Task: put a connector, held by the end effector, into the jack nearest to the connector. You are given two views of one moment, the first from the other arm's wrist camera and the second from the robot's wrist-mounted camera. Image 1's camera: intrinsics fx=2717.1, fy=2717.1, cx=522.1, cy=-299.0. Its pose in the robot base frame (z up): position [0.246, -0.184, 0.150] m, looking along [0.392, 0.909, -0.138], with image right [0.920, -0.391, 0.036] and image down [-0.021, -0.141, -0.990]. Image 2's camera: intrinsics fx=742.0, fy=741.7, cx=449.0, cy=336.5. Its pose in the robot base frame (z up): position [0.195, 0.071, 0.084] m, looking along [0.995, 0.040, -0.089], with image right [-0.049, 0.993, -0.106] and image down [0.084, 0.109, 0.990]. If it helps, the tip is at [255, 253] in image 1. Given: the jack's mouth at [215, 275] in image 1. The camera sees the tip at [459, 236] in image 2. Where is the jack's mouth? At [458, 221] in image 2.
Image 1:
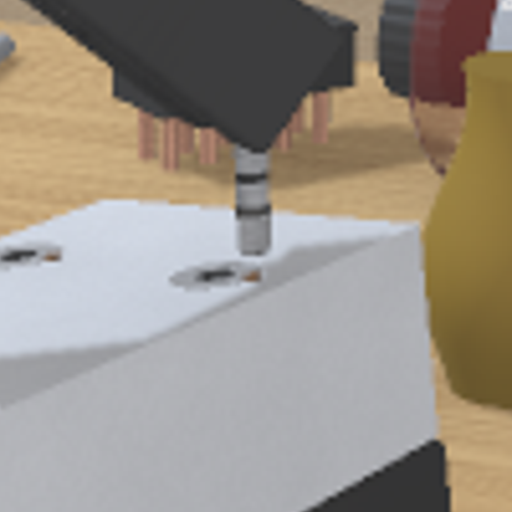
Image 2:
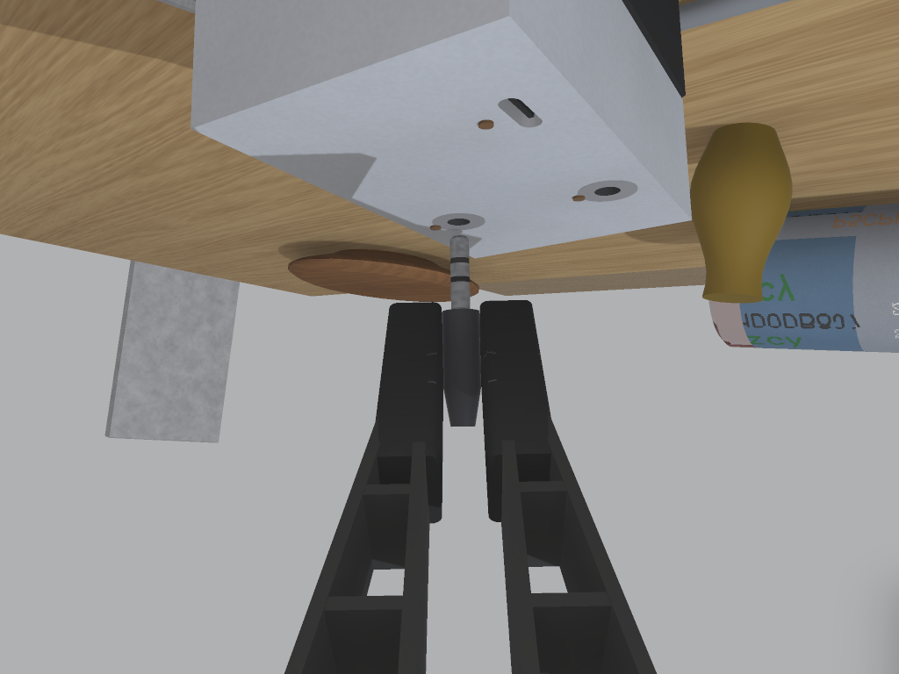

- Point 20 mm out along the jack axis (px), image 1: [197, 84]
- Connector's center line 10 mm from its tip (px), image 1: [251, 158]
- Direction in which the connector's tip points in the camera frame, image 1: [0.04, 1.00, 0.04]
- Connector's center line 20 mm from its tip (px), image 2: [461, 343]
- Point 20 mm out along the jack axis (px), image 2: [461, 331]
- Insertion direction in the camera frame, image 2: [-0.02, -0.99, 0.16]
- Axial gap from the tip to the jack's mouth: 1.4 mm
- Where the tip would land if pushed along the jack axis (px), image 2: [459, 229]
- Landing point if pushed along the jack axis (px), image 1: [256, 266]
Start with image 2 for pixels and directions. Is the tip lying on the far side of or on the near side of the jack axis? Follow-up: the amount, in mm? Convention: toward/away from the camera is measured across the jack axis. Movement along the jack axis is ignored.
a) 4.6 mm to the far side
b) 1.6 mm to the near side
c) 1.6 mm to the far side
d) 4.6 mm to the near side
a
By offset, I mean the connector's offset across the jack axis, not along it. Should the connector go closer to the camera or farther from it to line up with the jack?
Closer
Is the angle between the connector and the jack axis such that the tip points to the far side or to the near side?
Near side
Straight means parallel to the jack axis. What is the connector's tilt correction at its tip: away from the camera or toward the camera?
The tip needs 3° away from the camera.
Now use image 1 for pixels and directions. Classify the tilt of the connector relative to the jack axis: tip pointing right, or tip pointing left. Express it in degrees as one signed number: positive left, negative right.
+3
